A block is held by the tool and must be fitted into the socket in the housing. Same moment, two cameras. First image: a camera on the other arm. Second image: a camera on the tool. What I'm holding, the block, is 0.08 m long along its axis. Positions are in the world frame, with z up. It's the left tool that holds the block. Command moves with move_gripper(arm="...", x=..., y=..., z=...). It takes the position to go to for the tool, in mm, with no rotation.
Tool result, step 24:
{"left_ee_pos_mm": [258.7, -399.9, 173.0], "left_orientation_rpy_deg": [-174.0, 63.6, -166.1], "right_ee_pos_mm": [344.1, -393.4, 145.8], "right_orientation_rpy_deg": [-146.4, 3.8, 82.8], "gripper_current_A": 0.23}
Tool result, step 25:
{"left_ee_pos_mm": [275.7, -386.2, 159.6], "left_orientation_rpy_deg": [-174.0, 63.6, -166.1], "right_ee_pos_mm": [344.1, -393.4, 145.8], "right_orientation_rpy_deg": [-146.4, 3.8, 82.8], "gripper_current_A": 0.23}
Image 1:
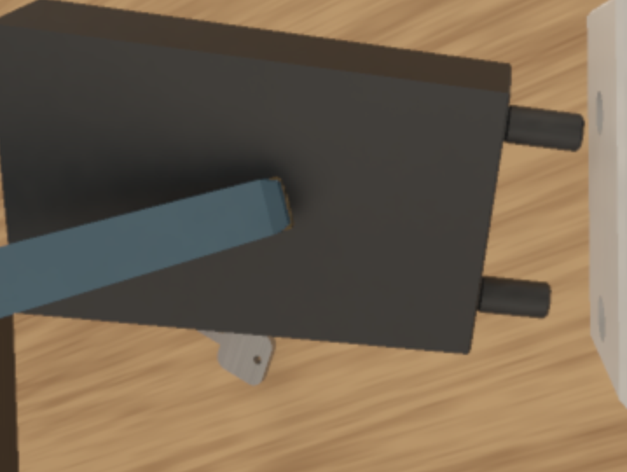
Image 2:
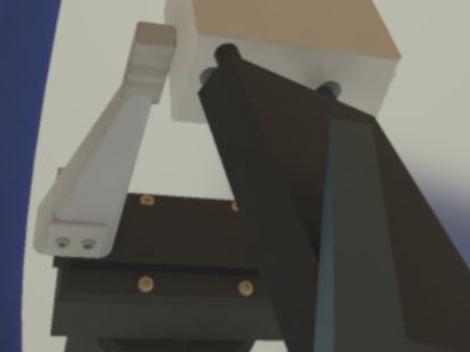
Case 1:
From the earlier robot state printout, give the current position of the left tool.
[275.7, -386.2, 159.6]
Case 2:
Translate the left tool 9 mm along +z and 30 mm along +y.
move_gripper(arm="left", x=275.7, y=-356.2, z=168.6)
